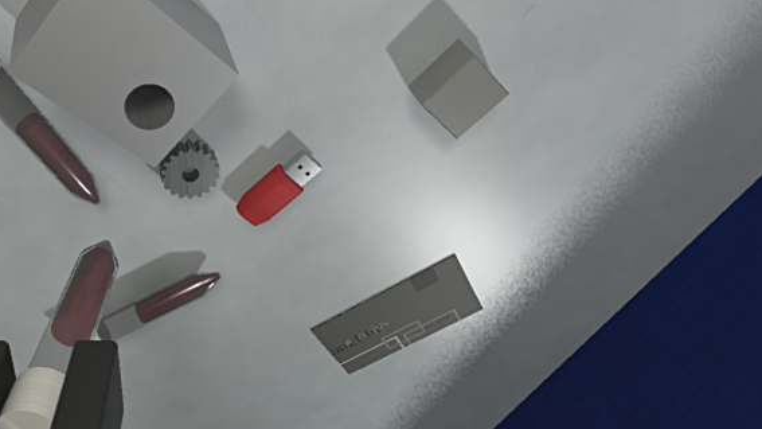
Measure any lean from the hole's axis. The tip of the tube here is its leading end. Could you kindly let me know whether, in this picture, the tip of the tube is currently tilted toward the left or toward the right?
The tip is tilted toward the right.
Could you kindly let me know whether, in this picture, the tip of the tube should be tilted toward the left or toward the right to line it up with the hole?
The tip should be tilted toward the left.
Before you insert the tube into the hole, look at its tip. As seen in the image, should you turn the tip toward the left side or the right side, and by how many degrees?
The left side, 14 degrees
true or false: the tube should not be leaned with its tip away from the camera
true
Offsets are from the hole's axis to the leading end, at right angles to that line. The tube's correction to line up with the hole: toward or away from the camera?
Toward
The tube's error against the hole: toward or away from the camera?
Away
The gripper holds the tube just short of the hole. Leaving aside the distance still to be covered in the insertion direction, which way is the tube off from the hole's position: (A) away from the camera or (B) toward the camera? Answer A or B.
A
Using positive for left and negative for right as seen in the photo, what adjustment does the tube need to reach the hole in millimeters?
-18.6 mm
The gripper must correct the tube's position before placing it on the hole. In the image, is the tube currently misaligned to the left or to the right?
To the left
